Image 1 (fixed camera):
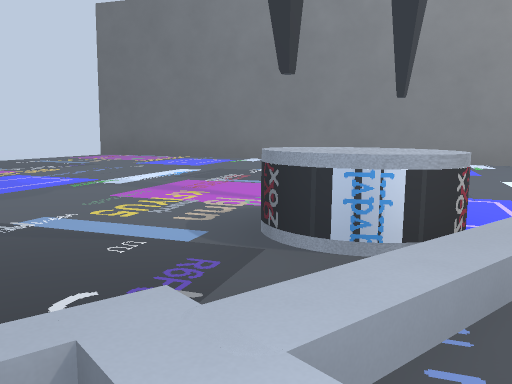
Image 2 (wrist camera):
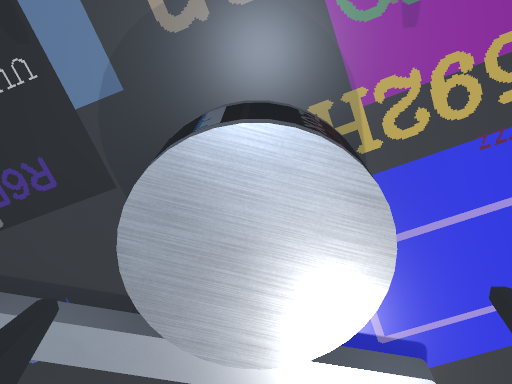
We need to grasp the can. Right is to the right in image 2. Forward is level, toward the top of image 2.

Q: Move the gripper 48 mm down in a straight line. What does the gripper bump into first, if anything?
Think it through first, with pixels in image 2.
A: Path of the gripper's tip: (271, 298) to (268, 216)
Height above the table: 61 mm to 14 mm
Nothing is in the way.
Answer: Nothing
